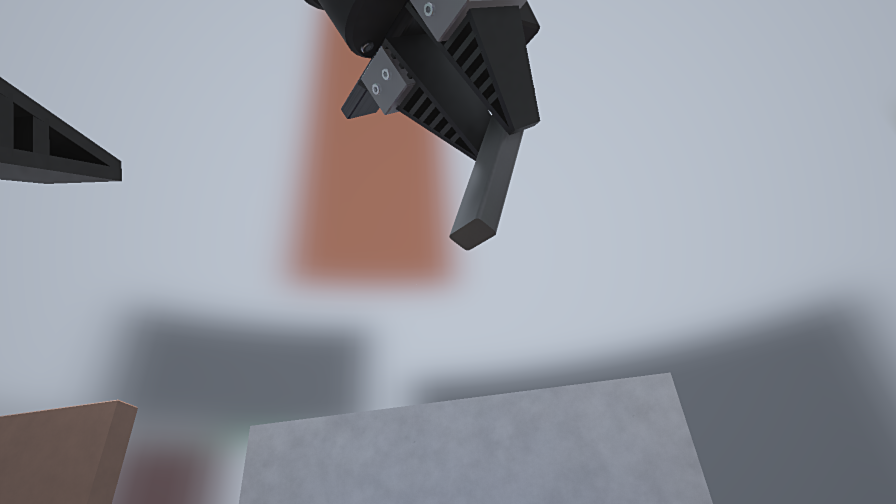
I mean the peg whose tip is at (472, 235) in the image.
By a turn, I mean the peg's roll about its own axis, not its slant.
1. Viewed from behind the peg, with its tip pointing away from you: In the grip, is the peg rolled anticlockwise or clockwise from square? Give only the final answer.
Anticlockwise

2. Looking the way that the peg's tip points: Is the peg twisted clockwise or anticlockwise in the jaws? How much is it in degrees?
5 degrees anticlockwise

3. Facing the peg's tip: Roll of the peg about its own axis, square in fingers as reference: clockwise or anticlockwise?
Clockwise
